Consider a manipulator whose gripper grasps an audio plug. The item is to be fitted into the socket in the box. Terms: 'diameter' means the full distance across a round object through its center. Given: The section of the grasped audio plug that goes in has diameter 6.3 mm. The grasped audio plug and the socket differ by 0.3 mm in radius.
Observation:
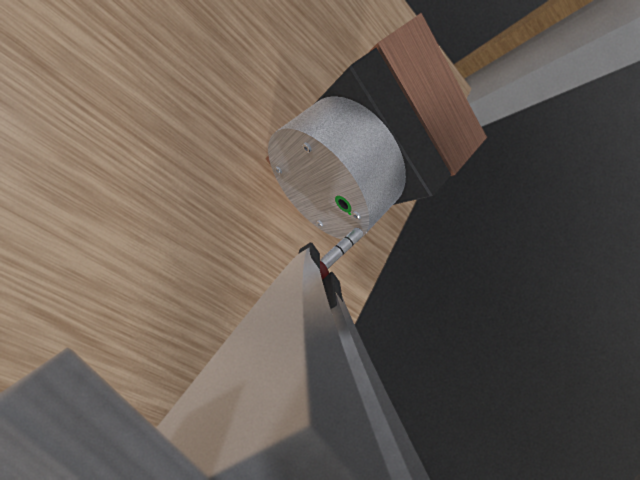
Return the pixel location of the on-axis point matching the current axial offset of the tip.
(340, 206)
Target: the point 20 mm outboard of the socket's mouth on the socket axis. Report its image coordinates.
(318, 228)
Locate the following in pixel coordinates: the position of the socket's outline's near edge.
(345, 201)
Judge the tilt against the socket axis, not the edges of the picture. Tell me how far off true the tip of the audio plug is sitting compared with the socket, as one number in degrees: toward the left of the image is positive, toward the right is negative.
-3.6°
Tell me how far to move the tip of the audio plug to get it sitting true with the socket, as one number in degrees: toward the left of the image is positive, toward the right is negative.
3.6°
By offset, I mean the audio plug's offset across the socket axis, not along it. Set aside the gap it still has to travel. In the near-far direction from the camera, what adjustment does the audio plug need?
Move it nearer the camera.
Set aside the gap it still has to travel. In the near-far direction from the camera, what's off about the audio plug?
It's too far from the camera.
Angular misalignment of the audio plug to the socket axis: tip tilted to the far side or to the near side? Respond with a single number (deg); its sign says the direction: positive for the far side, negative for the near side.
0.9
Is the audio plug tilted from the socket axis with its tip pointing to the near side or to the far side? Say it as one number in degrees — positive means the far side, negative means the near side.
0.9
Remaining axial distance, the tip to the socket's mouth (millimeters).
1.9 mm
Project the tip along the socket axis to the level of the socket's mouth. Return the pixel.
(361, 229)
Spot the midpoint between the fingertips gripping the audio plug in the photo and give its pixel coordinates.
(320, 266)
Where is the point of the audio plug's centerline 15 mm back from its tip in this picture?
(341, 248)
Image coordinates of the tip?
(359, 231)
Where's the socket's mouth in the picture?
(343, 204)
